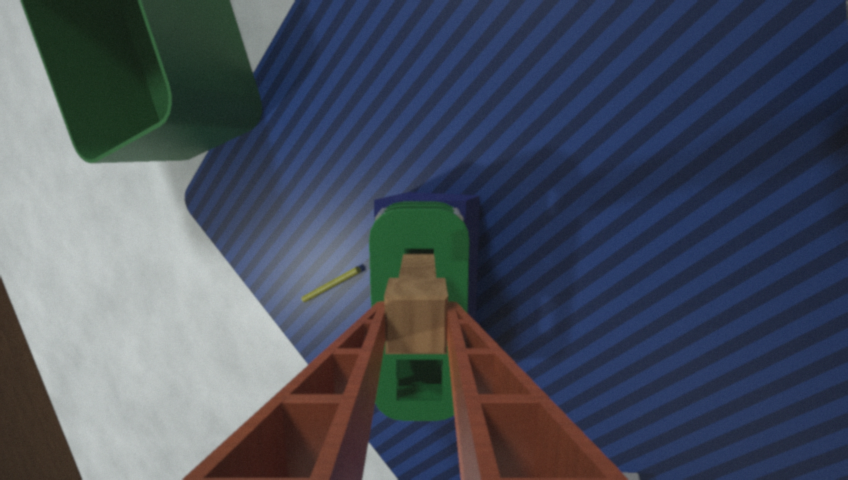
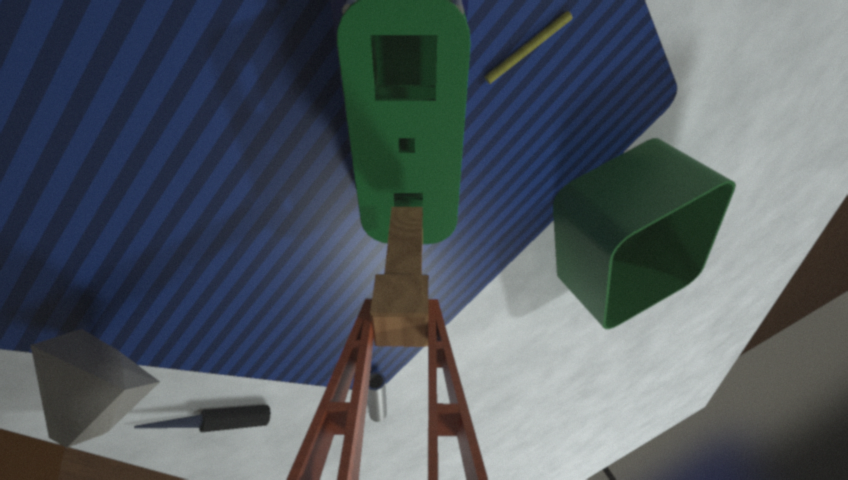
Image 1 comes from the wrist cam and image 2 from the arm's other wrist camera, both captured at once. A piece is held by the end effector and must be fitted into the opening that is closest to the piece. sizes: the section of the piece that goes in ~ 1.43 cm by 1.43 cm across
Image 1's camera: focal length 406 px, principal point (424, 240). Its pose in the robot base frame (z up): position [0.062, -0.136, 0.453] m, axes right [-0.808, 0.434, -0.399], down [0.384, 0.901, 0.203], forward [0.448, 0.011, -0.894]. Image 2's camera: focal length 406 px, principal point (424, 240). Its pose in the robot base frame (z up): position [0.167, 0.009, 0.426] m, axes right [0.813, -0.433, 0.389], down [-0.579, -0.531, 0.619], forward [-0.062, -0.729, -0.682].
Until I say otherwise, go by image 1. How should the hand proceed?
It's lined up and straight, so slide it straight in.
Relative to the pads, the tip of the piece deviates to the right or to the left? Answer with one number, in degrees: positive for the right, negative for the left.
0
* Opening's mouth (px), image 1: (419, 262)
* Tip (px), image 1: (418, 269)
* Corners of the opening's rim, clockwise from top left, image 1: (404, 248), (433, 248), (433, 276), (404, 276)
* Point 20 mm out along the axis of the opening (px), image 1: (418, 274)
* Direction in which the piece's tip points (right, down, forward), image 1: [0.00, -0.22, 0.98]
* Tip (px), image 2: (407, 218)
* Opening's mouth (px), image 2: (408, 205)
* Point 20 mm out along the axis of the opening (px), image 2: (406, 231)
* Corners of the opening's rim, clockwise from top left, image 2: (392, 192), (423, 193), (423, 216), (394, 216)
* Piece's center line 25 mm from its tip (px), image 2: (405, 256)
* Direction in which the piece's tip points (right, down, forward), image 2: [0.01, -0.67, 0.74]
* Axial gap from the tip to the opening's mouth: 10.8 mm
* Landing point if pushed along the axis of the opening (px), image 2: (408, 205)
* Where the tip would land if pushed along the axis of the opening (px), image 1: (419, 262)
